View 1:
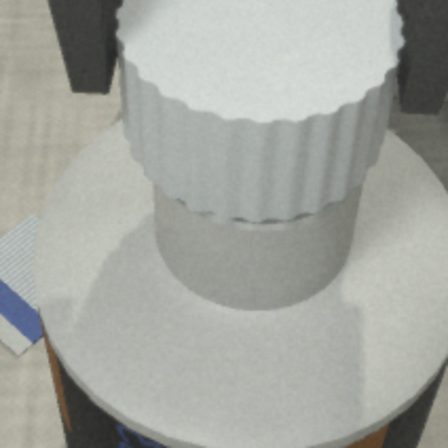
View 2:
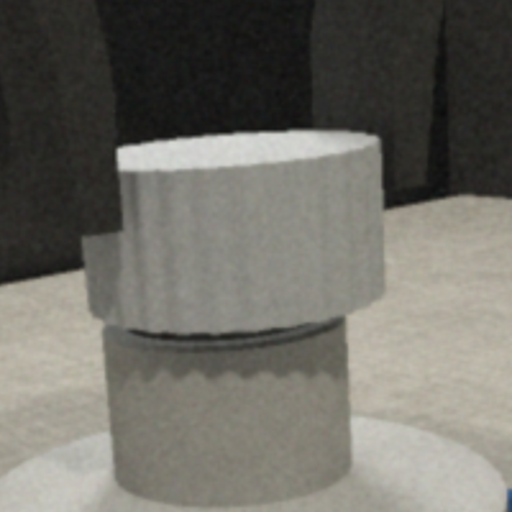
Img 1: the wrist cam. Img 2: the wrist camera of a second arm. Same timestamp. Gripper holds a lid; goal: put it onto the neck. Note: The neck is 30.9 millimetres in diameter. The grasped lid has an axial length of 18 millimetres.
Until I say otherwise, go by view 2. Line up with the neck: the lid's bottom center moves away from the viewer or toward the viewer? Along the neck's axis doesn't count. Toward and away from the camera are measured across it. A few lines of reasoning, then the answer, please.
View 2: bottom at x=235, y=298, neck at x=222, y=316
View 1: bottom at x=254, y=116, neck at x=260, y=139
Let g be the gap along the axis, d the offset away from view 2's camera, and s the offset to the right in view 2
s ≈ 1.8 mm
In view 2 it looks 2.2 mm out along the axis: 0.98 g + 0.22 d = 2.2
In view 1 it looks 3.1 mm out along the axis: 0.67 g - 0.66 d + 0.34 s = 3.1
Solving: g = 2.5 mm, d = -1.2 mm
Answer: away
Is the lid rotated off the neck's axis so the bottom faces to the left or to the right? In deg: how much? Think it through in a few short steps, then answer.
Bottom at x=235, y=298
10 mm back along its center line: x=230, y=218
If it were straight, that would be at x=230, y=218
The difference has a component of 0.0 px to the right
At about 8.17 px/mm, that's 0.0 / 8.17 = 0.0 mm
Its top leans asin(0.0 / 10) = 0° that way
Answer: 0 degrees
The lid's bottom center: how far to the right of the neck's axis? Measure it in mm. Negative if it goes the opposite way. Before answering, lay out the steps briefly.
Bottom at x=235, y=298, neck at x=222, y=316
Gap along the axis ≈ 2.6 mm
Pushed straight on, it lands at x=236, y=317
Its miss has a component of 14.2 px to the right
Scale that way ≈ 7.98 px/mm
Offset = 14.2 / 7.98 = 1.8 mm
Answer: +1.8
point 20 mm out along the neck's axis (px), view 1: x=267, y=33
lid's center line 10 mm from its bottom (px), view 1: x=257, y=65
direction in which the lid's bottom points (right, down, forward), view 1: [-0.05, 0.73, 0.68]
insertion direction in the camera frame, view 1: [-0.05, 0.73, 0.68]
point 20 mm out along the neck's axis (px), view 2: x=211, y=157
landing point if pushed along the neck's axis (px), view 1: x=253, y=129
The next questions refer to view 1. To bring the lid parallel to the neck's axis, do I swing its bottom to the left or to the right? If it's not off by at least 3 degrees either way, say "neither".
neither
